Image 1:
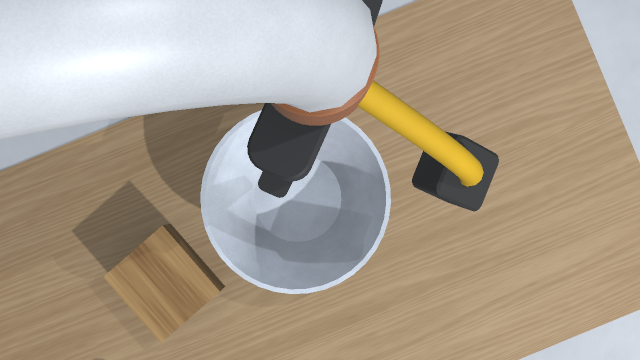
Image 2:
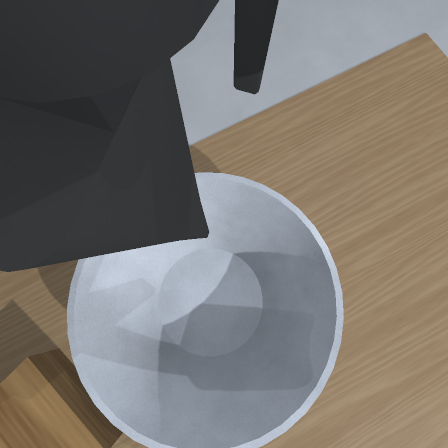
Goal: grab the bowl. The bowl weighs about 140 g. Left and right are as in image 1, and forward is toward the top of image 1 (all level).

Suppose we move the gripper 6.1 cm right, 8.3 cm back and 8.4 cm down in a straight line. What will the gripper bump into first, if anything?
The bowl
